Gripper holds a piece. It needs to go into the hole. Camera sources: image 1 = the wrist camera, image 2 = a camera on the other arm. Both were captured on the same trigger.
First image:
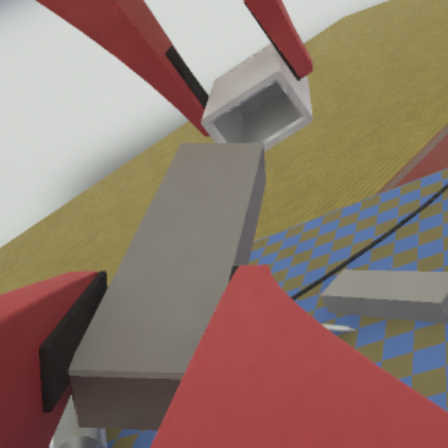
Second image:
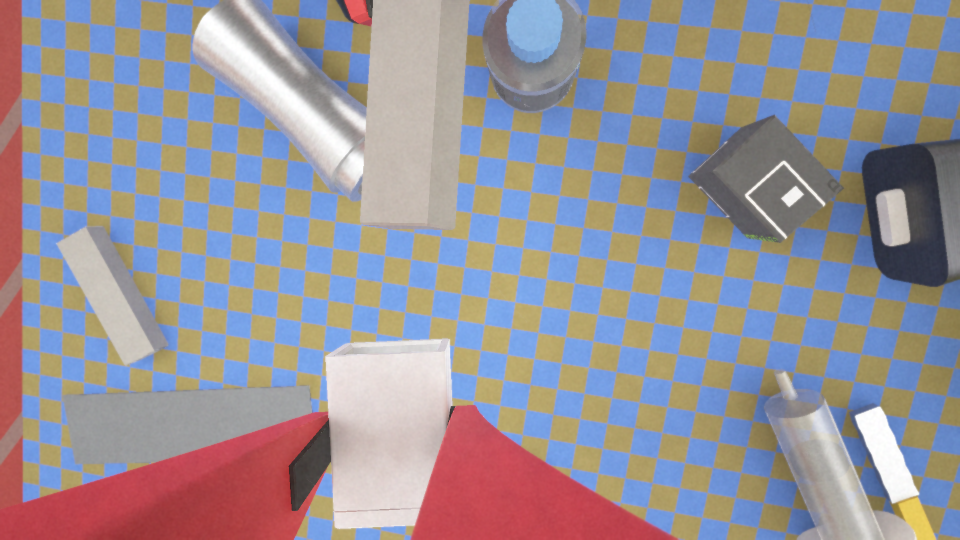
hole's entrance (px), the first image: [256, 120]
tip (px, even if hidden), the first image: [224, 161]
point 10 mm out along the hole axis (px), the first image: [255, 134]
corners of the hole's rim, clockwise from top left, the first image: [212, 123], [276, 81], [302, 117], [237, 158]
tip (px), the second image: [407, 227]
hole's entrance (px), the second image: [391, 347]
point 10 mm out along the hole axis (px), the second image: [389, 302]
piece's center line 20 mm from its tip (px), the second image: [412, 134]
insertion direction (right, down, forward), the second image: [0.05, 1.00, 0.02]
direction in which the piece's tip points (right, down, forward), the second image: [-0.06, 1.00, 0.01]
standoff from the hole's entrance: 26.2 mm
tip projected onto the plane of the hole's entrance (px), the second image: [413, 349]
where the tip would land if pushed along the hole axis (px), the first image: [232, 120]
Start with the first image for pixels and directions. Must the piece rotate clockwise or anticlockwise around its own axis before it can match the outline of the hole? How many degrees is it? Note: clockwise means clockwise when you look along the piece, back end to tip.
31° anticlockwise
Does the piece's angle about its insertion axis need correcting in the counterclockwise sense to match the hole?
Yes.
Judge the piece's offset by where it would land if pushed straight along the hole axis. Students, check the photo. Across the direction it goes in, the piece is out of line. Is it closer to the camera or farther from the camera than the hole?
Farther
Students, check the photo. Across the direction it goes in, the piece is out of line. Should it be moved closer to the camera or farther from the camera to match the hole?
Closer
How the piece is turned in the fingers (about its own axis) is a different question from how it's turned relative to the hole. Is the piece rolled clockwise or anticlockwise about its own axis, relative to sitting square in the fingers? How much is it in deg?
0°
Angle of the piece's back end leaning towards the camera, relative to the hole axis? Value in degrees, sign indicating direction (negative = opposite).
-5
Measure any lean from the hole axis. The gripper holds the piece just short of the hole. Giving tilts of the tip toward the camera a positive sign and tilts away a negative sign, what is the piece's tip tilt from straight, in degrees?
+5°
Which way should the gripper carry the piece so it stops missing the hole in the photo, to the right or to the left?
It should carry it to the right.
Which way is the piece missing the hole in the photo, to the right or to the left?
It's missing it to the left.
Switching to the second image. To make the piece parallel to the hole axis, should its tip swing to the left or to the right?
right
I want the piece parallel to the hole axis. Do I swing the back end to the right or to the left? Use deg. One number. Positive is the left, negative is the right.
6
